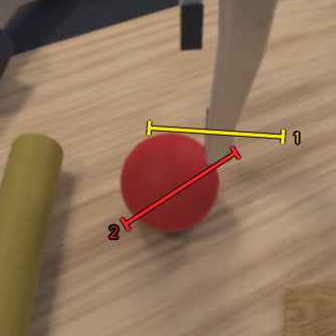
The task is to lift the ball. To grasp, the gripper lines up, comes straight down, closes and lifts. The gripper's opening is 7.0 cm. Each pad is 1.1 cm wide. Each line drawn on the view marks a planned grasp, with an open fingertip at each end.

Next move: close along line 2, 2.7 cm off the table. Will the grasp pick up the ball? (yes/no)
yes
